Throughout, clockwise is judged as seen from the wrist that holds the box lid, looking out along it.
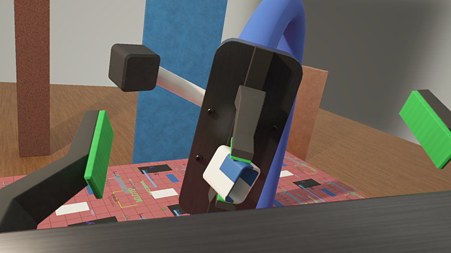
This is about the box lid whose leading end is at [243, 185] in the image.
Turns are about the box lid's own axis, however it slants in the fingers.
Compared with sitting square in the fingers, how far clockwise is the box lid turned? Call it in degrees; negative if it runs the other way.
-18.2
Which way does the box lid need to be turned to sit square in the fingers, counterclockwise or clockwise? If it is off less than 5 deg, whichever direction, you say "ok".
clockwise
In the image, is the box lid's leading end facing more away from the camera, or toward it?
toward
